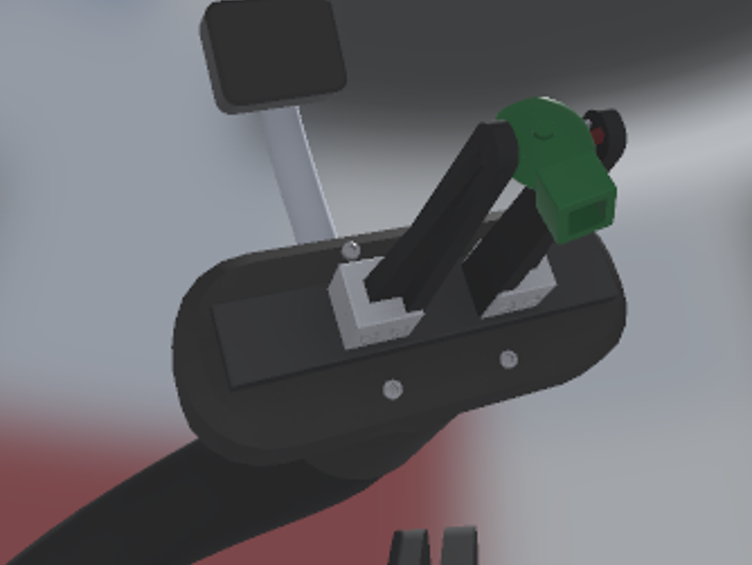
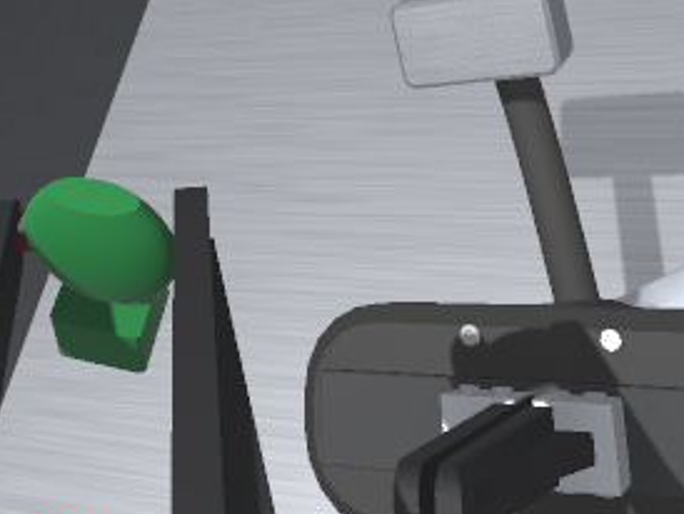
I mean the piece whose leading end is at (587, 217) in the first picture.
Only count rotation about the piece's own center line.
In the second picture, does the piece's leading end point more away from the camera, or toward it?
away

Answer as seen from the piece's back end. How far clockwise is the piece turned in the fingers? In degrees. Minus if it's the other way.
+17

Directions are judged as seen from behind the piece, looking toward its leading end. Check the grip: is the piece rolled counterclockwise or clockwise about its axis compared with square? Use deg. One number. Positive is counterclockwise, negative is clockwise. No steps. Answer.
-17

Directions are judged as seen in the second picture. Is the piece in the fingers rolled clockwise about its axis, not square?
yes

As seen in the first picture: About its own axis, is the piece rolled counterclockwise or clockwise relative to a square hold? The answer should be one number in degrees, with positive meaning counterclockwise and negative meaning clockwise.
+17
